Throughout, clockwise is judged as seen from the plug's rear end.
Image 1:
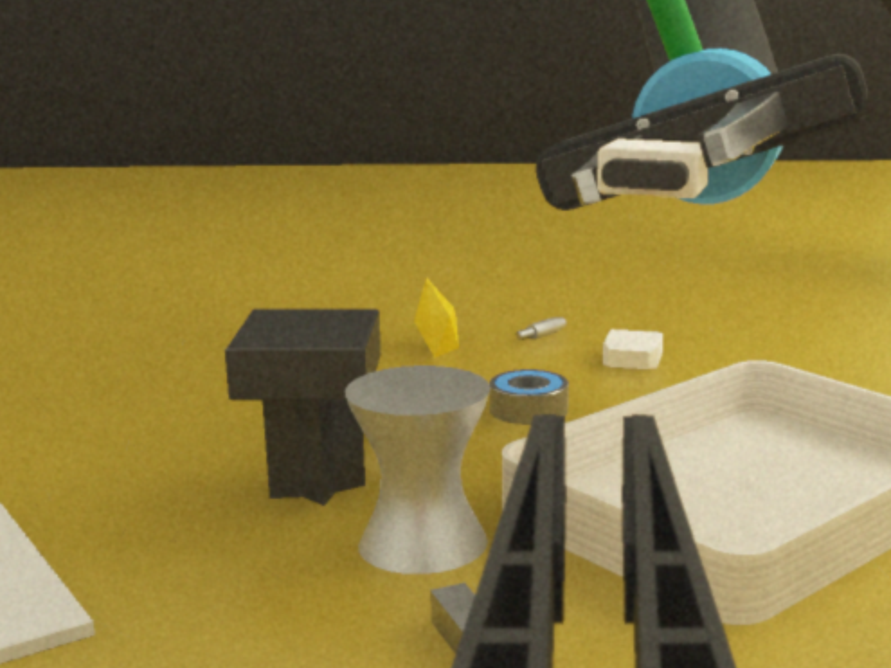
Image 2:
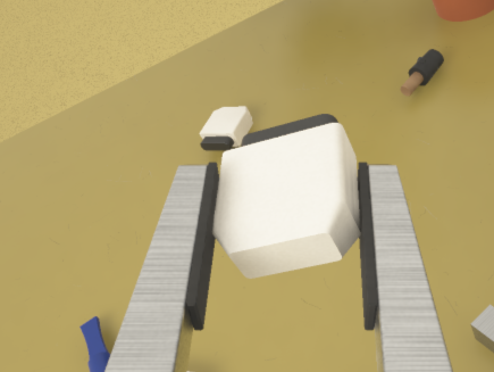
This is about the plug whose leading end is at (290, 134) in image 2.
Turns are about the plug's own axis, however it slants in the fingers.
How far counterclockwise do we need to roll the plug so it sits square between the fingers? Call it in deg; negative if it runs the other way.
-19.7
